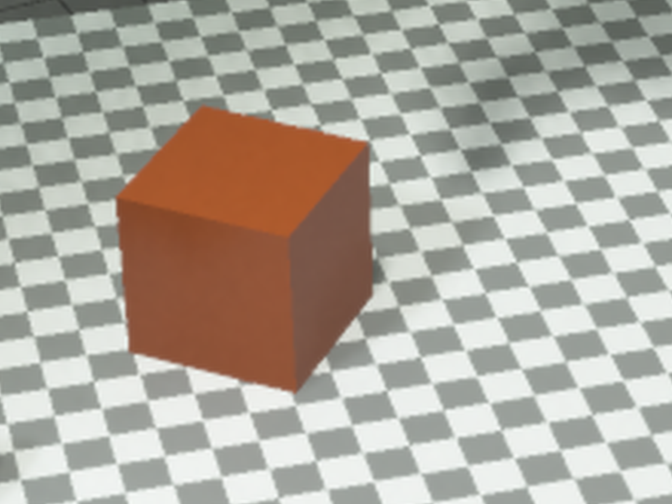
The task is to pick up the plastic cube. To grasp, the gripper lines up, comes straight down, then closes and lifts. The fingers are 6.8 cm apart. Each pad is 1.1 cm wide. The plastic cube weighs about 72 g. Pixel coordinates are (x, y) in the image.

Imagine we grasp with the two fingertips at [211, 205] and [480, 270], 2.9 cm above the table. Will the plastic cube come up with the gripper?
No.
